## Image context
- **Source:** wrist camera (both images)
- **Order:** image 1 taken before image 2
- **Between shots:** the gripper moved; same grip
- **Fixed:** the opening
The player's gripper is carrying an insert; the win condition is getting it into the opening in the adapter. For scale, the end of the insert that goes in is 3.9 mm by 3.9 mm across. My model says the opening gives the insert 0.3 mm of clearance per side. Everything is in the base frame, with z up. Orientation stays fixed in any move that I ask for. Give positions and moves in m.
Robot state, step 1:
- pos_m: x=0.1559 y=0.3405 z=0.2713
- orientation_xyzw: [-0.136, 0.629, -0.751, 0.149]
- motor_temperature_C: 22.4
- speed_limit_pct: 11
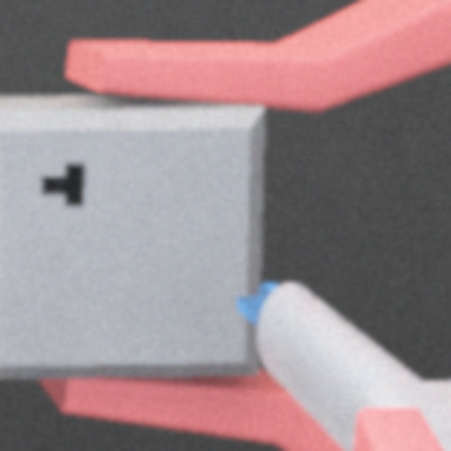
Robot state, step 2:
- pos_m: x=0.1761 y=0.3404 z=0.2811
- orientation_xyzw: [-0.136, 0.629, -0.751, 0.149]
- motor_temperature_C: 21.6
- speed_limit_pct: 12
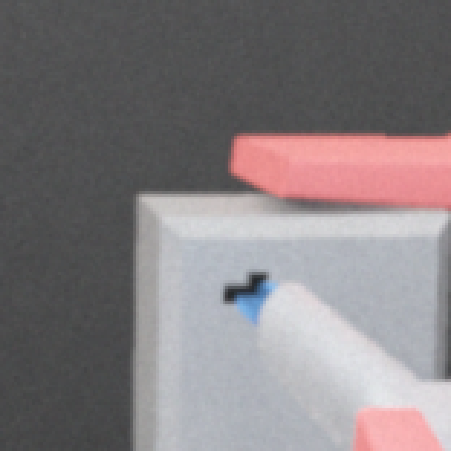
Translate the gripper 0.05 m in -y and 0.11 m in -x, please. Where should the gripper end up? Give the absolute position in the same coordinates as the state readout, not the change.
x=0.0661 y=0.2904 z=0.2811
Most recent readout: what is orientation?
[-0.136, 0.629, -0.751, 0.149]
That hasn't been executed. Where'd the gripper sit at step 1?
x=0.1559 y=0.3405 z=0.2713
